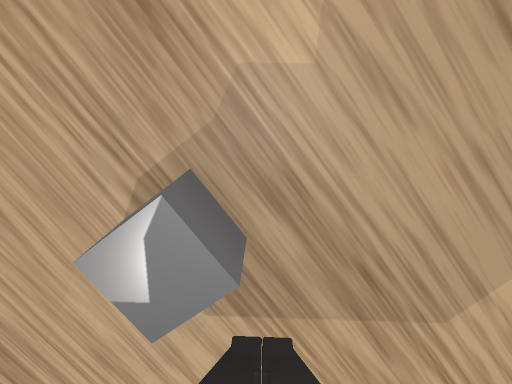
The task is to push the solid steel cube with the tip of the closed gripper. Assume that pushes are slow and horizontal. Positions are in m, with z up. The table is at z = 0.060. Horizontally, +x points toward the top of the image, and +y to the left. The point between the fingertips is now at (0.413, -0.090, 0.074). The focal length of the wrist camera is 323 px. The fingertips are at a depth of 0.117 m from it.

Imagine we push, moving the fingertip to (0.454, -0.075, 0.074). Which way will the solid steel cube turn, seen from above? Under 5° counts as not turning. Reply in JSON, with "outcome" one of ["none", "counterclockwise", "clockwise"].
{"outcome": "counterclockwise"}

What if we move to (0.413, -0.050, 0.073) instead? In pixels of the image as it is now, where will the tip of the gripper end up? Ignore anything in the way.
(153, 341)
